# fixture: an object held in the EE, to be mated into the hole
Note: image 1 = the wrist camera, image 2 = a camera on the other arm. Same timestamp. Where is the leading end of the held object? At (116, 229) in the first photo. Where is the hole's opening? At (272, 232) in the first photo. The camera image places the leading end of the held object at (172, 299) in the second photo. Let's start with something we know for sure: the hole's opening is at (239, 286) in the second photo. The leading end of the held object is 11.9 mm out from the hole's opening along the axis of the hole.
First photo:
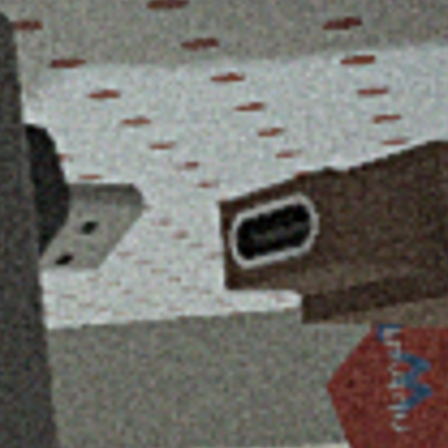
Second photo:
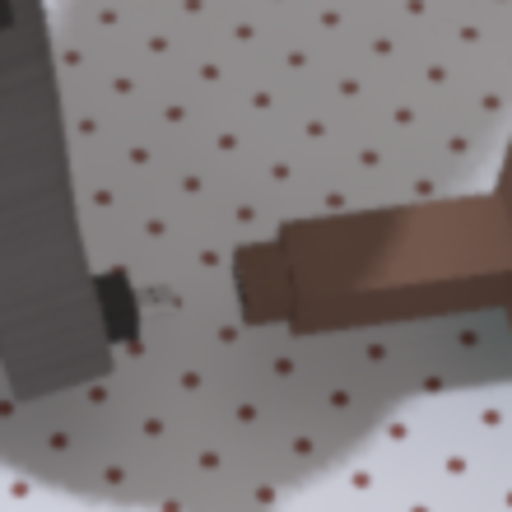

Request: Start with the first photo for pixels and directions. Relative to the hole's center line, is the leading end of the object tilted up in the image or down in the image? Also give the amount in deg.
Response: 0 deg
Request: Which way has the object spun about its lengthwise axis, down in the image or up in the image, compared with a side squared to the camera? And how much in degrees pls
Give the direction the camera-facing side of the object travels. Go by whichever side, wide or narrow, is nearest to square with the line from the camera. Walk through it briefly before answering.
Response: Across its leading end, its midline runs from (111, 213) to (121, 244)
Square to the camera, that would run from (117, 210) to (115, 248)
So it's rolled about 35° up in the image
Answer: Up, 35 deg
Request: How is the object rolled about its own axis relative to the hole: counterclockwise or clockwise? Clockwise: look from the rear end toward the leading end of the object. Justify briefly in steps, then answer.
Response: Across its leading end, its midline runs from (111, 213) to (121, 244)
Matched to the hole, that would run from (115, 210) to (117, 247)
So it's rolled about 24° counterclockwise
Answer: Counterclockwise
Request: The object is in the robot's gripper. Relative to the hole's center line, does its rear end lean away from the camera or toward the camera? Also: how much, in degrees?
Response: 0 deg
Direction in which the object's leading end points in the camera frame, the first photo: [0.91, 0.07, 0.41]
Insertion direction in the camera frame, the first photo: [0.91, 0.07, 0.41]
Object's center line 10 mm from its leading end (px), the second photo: (115, 307)
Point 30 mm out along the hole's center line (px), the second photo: (69, 310)
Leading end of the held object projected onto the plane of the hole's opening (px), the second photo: (240, 289)
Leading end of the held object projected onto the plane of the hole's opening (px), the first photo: (266, 235)
